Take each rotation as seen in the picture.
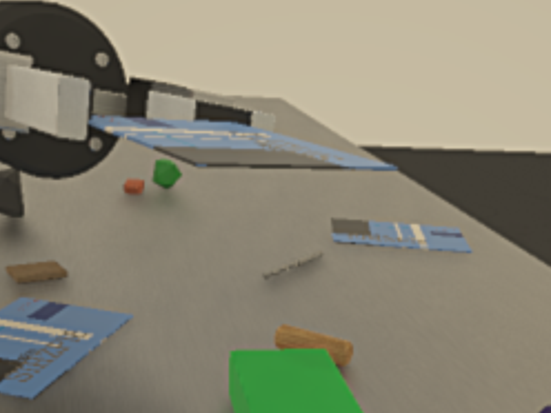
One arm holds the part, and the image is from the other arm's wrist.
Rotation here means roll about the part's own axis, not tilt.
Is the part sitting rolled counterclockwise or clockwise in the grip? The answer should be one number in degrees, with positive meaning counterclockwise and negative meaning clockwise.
6
